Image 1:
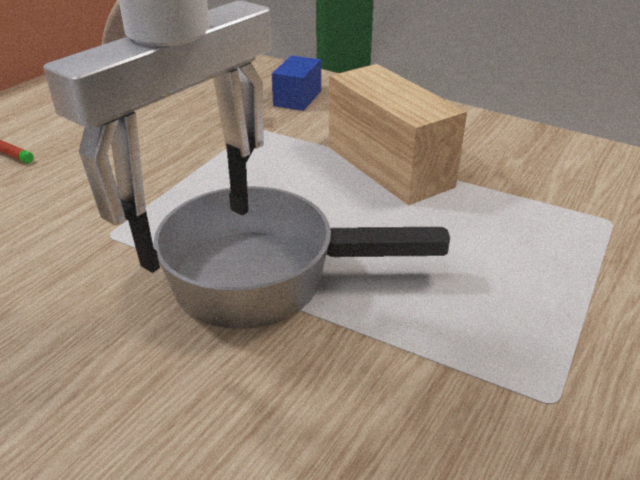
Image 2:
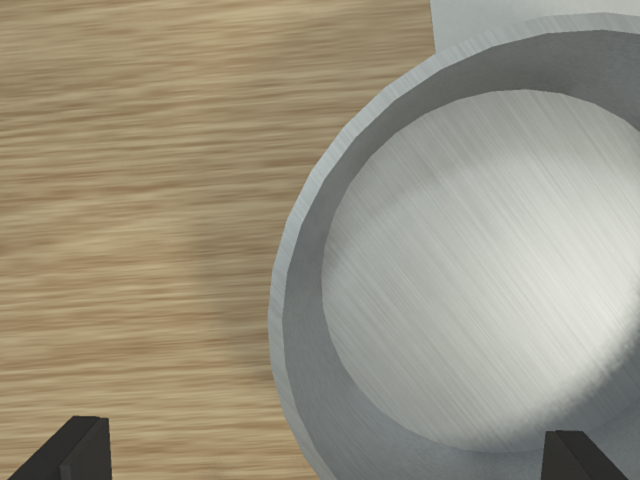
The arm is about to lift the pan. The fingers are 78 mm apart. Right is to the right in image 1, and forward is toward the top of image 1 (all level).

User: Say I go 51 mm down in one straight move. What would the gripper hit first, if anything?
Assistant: Nothing
